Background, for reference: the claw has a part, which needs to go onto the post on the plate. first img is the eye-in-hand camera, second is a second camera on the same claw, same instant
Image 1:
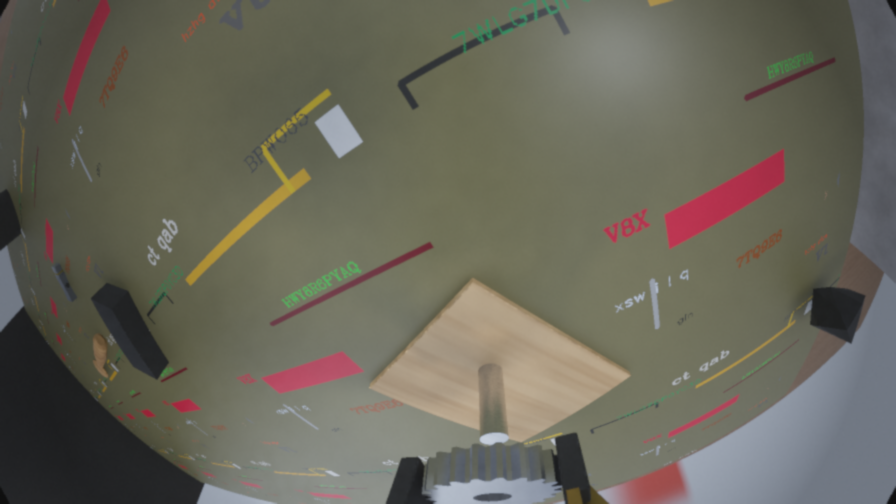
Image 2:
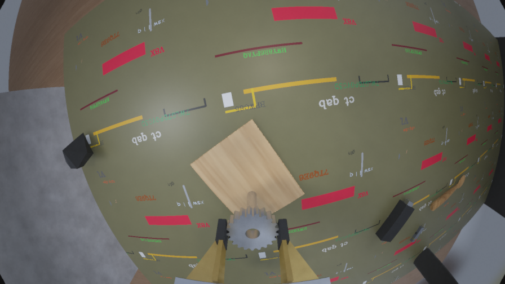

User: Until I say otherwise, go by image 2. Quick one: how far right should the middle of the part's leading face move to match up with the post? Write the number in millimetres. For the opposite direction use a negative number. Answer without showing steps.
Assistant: -0.3
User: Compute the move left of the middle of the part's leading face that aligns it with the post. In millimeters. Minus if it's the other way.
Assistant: 0.3
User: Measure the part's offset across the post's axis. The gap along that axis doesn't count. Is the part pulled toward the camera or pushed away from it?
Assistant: pushed
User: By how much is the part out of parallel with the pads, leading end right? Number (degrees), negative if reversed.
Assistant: -1.0
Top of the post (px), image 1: (494, 438)
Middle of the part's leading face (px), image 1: (491, 467)
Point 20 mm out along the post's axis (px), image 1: (496, 496)
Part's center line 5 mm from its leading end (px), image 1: (492, 482)
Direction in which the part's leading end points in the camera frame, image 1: [0.05, -0.52, 0.85]
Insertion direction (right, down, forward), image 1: [0.04, -0.52, 0.86]
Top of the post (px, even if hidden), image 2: (252, 212)
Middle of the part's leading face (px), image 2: (252, 225)
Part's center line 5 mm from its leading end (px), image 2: (252, 229)
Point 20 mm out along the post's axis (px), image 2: (252, 228)
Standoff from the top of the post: 11.5 mm
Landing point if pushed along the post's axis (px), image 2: (252, 216)
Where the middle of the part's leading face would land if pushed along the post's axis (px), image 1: (490, 434)
